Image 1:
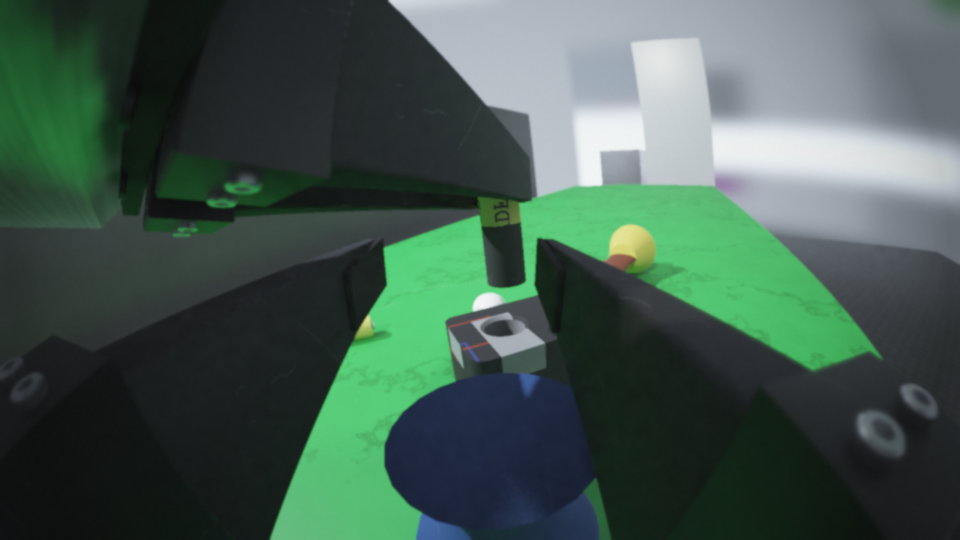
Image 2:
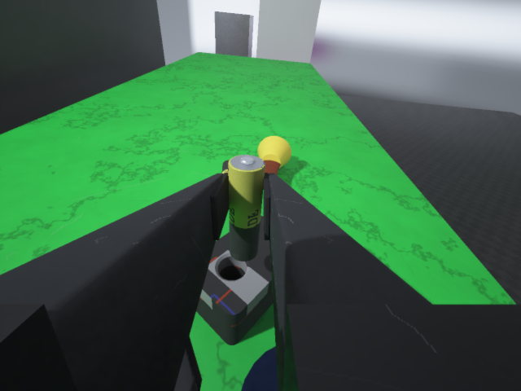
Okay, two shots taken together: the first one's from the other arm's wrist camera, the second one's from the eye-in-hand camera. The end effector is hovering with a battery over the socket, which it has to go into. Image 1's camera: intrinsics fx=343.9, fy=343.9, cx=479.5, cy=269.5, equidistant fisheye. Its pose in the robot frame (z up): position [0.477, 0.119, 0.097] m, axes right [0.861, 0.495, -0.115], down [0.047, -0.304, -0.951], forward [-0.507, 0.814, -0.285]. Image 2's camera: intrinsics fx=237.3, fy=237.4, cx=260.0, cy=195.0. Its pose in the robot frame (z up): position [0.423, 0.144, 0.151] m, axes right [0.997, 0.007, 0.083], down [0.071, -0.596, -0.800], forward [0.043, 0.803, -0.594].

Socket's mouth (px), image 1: [504, 325]
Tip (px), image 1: [506, 282]
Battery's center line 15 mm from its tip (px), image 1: [502, 242]
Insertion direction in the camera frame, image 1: [0.12, 0.95, 0.29]
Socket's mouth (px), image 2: [232, 266]
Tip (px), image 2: [243, 250]
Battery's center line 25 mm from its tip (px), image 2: [245, 212]
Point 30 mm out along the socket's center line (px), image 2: [233, 229]
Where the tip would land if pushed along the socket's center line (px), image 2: [242, 275]
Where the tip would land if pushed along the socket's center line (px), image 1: [511, 333]
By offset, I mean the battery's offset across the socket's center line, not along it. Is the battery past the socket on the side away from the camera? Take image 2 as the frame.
No
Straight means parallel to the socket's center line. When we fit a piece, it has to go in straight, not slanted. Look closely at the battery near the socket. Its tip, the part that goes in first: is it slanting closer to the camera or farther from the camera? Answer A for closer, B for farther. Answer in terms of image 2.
A
